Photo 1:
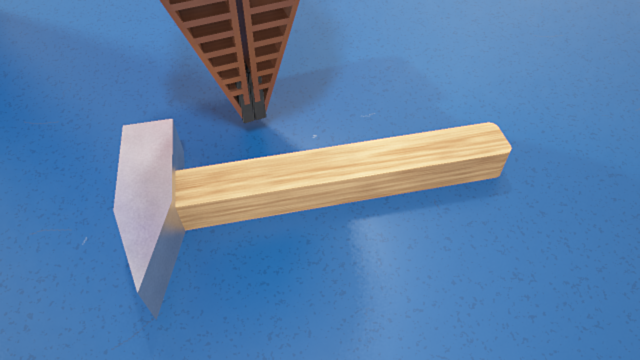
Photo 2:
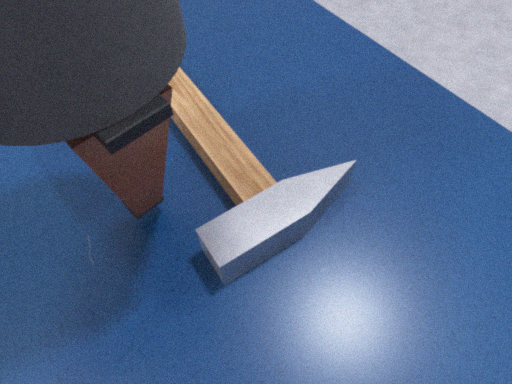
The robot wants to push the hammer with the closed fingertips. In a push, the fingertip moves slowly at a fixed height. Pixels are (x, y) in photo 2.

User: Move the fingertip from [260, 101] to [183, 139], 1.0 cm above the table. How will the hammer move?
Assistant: It slides, and turns counterclockwise by about 25° (seen from above).
